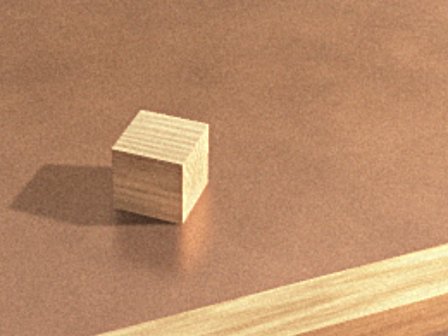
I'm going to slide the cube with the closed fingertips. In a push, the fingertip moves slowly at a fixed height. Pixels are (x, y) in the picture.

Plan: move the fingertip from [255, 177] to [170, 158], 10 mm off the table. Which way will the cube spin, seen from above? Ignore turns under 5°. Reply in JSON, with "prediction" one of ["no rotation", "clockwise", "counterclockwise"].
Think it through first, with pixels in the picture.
In the picture, it goes mostly left.
The center of mass is at [161, 166]. Projected to the push's height, it's at [161, 176].
The push's line passes above the center of mass.
Pushing left, above the center of mass, turns it counterclockwise.
Answer: {"prediction": "counterclockwise"}
